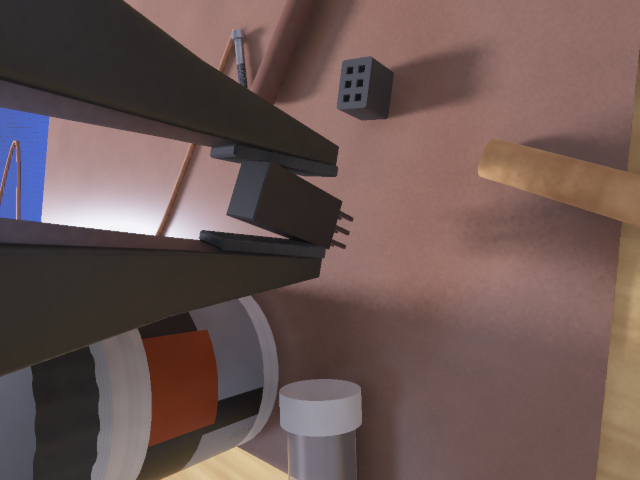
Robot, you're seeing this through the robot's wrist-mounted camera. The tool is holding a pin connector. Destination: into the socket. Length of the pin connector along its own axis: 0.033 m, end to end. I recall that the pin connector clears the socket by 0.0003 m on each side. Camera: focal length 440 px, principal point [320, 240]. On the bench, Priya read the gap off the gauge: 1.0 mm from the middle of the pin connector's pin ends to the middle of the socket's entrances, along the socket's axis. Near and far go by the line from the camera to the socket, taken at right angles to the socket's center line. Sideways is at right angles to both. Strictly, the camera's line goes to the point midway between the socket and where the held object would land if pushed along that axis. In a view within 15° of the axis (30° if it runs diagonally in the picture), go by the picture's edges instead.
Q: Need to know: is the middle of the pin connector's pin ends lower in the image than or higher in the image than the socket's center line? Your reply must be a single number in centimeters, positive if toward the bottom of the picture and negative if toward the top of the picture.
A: 3.5
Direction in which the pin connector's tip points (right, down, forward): [0.57, 0.23, 0.79]

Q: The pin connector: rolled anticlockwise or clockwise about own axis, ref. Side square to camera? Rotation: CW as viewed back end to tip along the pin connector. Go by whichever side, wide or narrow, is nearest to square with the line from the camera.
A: Anticlockwise
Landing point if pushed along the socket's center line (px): [344, 232]
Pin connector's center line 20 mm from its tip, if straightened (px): [288, 227]
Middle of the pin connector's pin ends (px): [342, 232]
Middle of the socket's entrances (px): [353, 83]
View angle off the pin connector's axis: 36.0 degrees
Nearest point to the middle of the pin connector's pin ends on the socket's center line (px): [351, 82]

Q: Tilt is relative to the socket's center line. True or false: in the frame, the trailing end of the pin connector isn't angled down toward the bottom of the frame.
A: True
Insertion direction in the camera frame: [0.61, 0.04, 0.79]
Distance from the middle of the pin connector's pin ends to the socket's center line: 3.7 cm
